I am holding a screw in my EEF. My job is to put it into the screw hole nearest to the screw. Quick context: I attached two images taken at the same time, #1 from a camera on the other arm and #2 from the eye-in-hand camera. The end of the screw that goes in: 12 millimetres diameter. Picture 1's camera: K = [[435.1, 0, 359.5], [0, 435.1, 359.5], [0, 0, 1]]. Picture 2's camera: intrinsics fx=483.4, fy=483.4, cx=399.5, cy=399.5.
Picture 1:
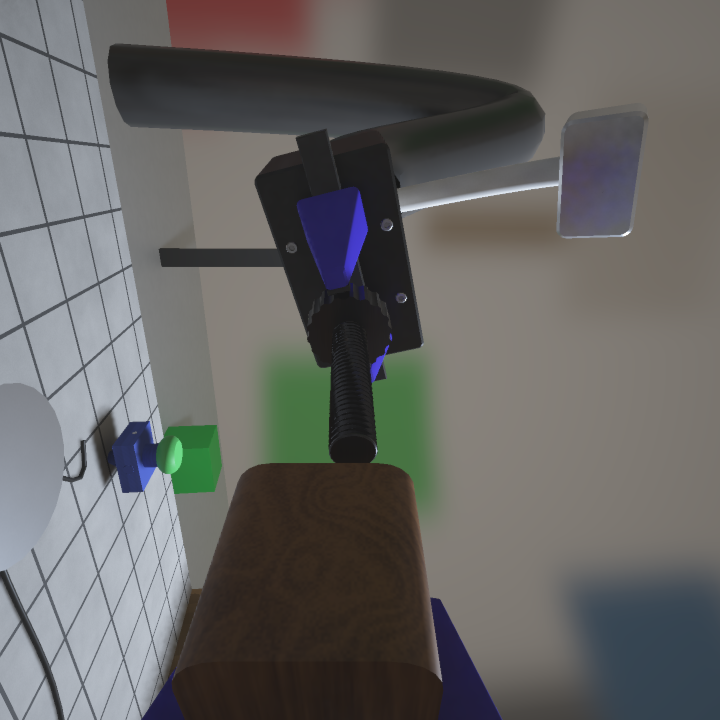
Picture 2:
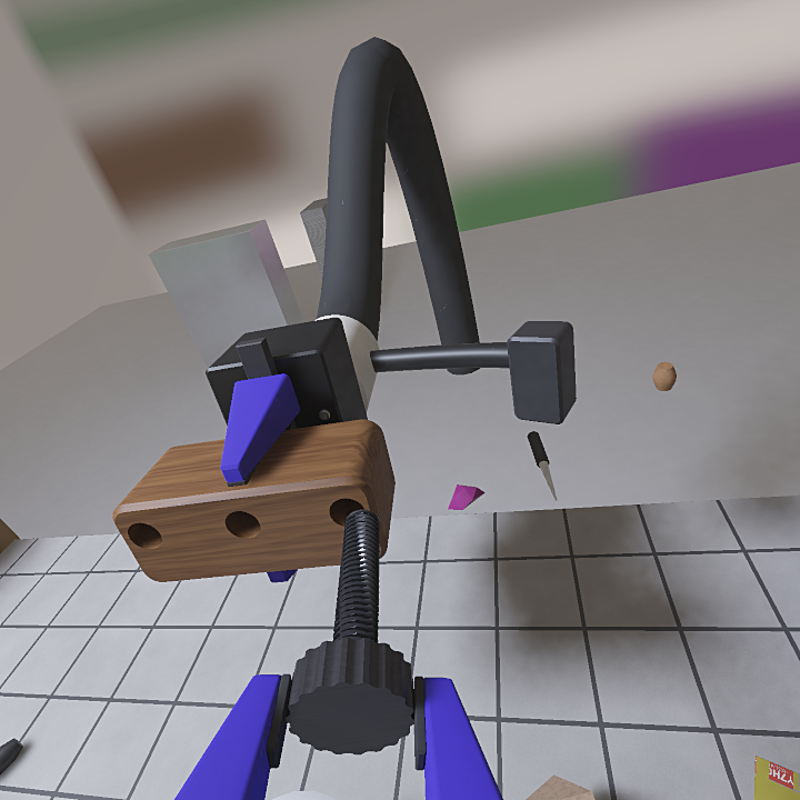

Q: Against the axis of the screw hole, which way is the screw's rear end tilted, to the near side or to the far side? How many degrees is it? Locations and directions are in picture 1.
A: 5° to the near side
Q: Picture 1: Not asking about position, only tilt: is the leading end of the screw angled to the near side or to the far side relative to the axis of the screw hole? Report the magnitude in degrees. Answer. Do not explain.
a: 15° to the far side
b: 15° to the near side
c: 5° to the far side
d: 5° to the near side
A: c
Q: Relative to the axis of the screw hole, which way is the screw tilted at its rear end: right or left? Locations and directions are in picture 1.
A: Left
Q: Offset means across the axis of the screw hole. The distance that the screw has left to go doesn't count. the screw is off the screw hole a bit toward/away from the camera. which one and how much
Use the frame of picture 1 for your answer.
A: toward, 6.3 mm
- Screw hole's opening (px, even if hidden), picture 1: [352, 489]
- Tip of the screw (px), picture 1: [353, 452]
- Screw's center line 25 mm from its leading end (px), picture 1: [351, 387]
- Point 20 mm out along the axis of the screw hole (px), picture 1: [353, 434]
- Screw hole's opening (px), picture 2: [347, 513]
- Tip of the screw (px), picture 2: [362, 522]
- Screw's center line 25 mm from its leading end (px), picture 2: [359, 581]
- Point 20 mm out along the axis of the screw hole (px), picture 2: [337, 555]
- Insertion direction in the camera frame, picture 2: [0.07, -0.46, 0.89]
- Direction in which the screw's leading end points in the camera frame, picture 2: [-0.03, -0.48, 0.88]
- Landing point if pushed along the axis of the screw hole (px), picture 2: [364, 510]
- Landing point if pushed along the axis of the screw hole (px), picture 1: [352, 469]
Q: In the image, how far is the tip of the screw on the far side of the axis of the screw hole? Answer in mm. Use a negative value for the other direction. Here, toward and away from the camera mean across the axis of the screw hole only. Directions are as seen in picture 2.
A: -2.6
